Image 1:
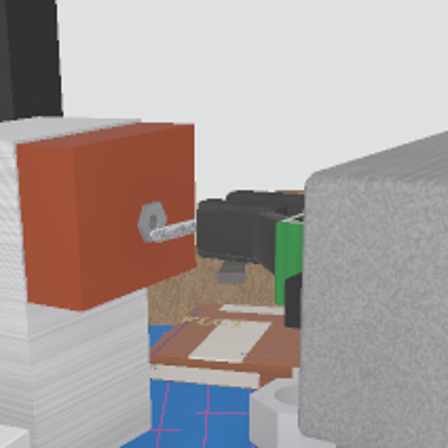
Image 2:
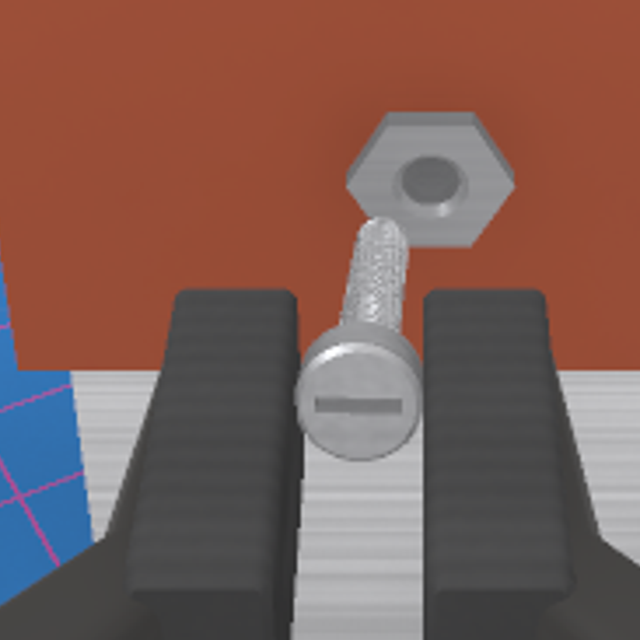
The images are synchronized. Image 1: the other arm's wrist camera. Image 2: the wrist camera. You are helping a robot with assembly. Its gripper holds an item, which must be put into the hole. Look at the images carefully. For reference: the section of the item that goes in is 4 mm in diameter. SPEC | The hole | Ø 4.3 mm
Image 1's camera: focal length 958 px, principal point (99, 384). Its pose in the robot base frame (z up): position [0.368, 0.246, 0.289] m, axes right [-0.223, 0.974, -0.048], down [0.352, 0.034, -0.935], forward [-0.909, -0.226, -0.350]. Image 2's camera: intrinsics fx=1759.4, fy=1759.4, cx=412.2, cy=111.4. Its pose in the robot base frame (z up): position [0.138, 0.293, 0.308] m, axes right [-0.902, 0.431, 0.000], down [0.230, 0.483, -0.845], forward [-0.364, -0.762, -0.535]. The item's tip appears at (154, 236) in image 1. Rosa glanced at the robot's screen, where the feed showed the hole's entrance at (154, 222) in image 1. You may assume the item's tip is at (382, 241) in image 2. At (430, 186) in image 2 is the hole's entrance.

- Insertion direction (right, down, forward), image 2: [0.00, -0.53, 0.84]
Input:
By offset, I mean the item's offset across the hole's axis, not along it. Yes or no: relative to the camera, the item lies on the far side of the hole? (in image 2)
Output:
Yes
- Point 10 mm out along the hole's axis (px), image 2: (431, 269)
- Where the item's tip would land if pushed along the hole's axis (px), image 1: (148, 235)
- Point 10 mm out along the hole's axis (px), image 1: (183, 225)
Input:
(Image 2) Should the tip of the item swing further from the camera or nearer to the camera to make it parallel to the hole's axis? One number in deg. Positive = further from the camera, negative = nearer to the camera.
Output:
-17
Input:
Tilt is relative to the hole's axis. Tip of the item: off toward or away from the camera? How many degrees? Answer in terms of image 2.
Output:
Away, 17°
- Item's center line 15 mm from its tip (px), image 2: (371, 318)
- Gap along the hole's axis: 2.5 mm
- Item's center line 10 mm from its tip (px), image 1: (181, 229)
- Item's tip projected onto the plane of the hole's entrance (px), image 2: (382, 221)
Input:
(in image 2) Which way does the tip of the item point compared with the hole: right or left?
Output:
Right
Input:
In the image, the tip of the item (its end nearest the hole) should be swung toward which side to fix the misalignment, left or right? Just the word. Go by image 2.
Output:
left
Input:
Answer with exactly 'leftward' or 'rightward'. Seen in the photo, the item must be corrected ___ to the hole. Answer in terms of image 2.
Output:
rightward
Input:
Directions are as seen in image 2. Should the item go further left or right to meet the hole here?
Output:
right
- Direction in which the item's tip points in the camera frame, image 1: [-0.71, 0.09, 0.69]
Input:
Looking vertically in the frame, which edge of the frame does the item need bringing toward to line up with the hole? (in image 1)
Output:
The top edge
